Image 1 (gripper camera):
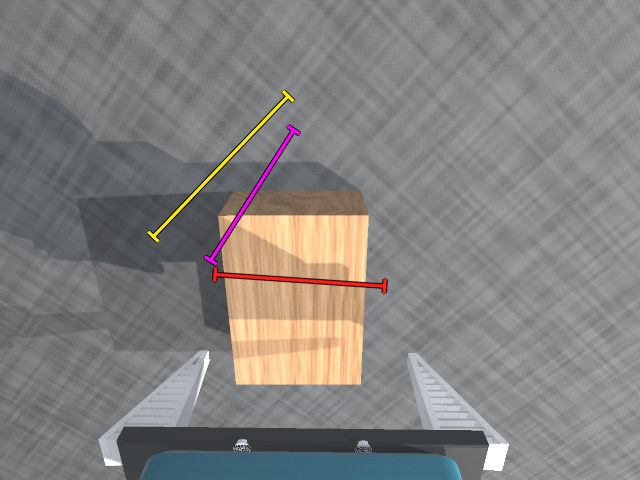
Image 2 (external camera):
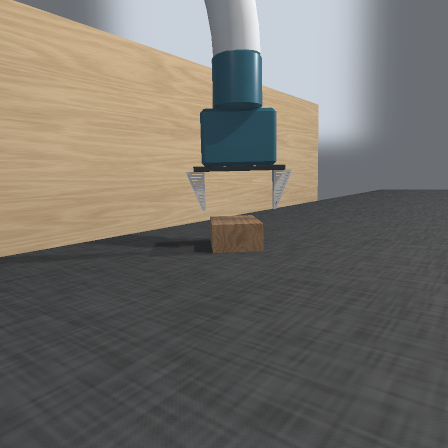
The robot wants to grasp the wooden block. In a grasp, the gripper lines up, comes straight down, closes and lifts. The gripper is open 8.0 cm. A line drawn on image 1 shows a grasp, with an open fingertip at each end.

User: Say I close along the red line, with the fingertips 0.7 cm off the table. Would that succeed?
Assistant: Yes
